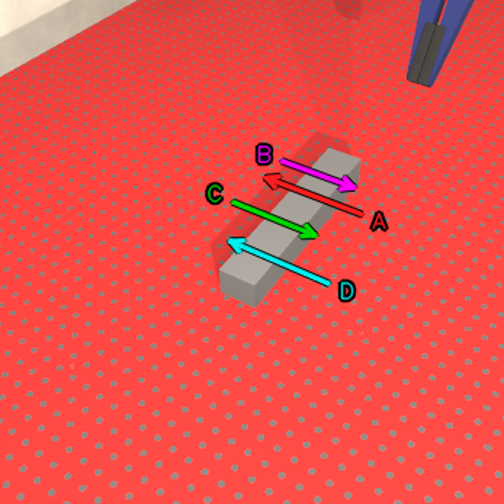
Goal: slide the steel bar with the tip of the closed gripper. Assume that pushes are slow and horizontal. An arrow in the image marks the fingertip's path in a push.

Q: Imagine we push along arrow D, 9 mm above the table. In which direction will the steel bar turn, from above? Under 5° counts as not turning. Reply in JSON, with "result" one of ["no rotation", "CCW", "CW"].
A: {"result": "CW"}
